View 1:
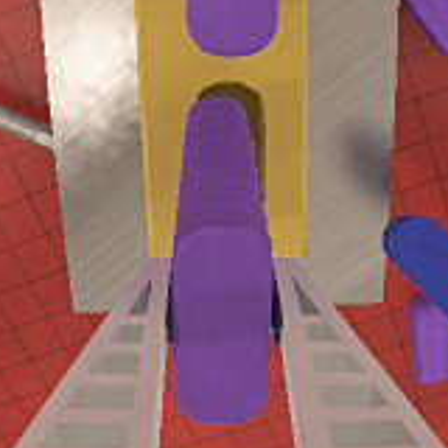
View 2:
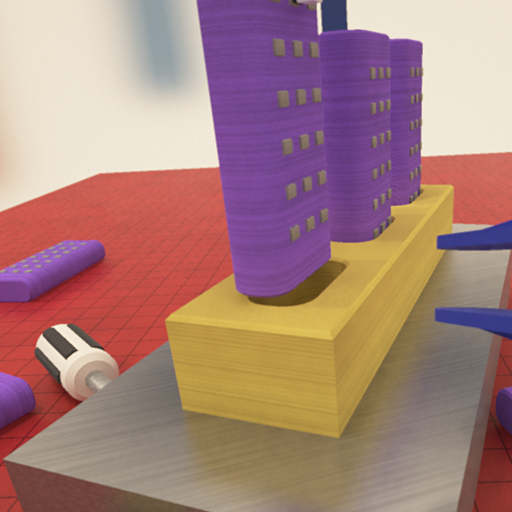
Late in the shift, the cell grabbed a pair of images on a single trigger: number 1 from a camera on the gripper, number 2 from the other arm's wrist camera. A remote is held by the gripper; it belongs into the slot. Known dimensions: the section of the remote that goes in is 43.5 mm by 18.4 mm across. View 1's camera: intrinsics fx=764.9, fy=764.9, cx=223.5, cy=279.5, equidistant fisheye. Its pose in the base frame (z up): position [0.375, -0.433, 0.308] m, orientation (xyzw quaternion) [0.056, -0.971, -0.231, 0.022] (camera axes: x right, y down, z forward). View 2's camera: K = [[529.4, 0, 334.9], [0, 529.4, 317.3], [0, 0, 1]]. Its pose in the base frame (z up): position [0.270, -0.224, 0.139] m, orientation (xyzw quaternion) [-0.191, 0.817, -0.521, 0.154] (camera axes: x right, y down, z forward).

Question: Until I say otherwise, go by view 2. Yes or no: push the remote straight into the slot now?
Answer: No. Shift the remote 4.7 mm right. Then slide it straight in.
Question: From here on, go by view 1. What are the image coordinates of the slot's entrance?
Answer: (229, 154)
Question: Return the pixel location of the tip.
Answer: (216, 164)
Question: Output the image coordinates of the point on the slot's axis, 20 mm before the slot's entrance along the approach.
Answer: (231, 175)
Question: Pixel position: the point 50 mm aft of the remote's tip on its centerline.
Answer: (218, 226)
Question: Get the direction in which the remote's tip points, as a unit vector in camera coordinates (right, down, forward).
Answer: [-0.02, -0.45, 0.89]
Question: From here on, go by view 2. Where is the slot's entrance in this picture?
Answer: (301, 278)
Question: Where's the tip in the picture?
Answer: (287, 273)
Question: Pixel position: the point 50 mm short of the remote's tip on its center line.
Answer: (271, 109)
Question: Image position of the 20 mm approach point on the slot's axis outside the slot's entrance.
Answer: (296, 218)
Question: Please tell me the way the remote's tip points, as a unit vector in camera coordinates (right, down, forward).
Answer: [0.05, 0.91, 0.41]
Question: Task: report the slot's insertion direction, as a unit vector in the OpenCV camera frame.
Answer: [0.05, 0.91, 0.41]
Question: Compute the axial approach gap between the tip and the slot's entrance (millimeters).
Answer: 2.1 mm
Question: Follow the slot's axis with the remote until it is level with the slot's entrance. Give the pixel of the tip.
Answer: (287, 279)
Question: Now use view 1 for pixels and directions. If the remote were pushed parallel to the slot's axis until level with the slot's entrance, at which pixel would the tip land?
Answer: (216, 162)
